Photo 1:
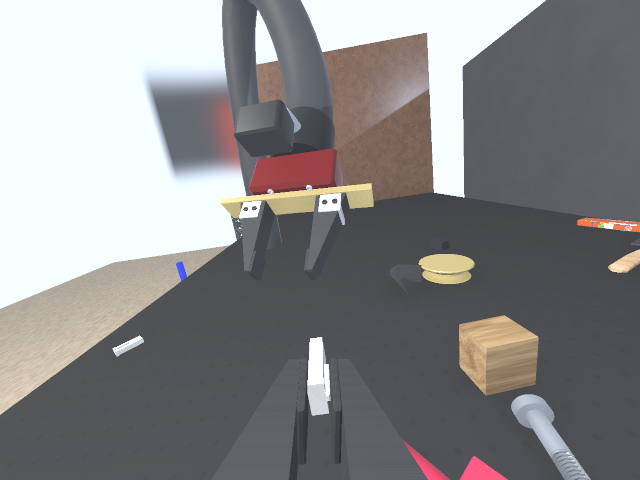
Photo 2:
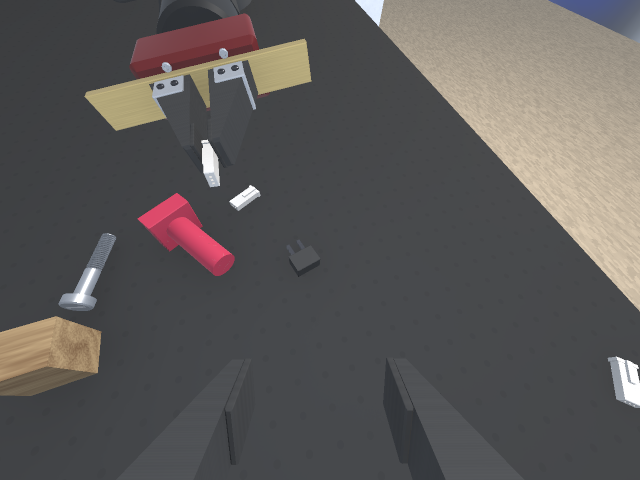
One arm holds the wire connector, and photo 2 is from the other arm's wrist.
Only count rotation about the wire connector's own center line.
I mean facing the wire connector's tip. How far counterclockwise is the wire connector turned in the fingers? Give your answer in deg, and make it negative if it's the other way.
-8.7

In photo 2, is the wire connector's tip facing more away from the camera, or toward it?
Toward

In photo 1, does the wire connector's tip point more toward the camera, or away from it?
Away

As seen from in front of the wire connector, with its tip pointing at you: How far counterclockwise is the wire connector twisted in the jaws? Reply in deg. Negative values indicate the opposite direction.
-8.7

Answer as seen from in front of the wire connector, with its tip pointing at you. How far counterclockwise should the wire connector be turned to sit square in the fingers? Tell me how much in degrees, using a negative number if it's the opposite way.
+8.7
